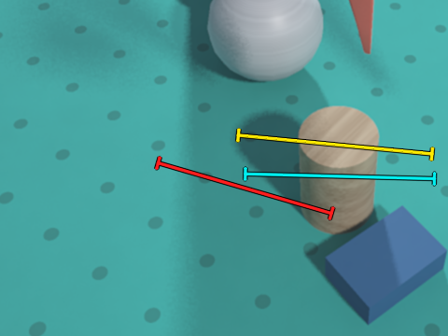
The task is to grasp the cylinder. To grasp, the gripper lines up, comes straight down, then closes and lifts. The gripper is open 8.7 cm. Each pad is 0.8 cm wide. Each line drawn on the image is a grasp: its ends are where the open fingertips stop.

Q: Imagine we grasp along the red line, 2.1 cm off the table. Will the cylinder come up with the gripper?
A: No
